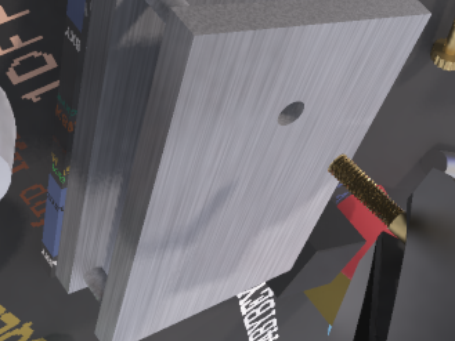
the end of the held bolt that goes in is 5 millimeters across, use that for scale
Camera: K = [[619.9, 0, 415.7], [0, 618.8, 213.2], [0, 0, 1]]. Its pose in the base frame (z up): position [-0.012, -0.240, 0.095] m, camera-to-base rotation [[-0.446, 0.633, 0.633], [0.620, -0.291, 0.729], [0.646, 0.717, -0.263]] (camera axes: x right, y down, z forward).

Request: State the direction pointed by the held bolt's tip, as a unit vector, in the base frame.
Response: [-0.05, -0.18, -0.98]
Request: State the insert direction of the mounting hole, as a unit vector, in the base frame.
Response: [0.00, 0.00, -1.00]
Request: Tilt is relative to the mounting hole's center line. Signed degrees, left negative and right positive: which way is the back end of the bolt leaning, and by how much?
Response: +5.0°
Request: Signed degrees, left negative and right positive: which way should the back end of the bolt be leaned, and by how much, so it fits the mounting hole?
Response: -5.0°
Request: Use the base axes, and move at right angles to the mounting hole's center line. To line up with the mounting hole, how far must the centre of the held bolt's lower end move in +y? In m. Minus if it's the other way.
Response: -0.001
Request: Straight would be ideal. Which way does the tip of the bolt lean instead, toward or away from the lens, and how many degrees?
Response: Toward the lens, 9.4°
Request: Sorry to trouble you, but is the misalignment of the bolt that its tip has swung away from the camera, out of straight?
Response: No
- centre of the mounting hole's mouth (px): (291, 113)
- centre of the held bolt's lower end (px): (335, 162)
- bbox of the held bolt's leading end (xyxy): [327, 153, 344, 171]
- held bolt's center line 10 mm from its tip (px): (372, 196)
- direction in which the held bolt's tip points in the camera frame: [-0.72, -0.68, 0.10]
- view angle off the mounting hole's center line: 60.5°
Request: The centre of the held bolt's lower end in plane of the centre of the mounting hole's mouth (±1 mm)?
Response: no
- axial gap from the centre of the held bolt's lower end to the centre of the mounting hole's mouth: 0.014 m
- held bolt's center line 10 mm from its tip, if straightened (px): (367, 198)
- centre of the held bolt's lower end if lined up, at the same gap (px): (333, 161)
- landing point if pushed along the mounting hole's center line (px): (294, 114)
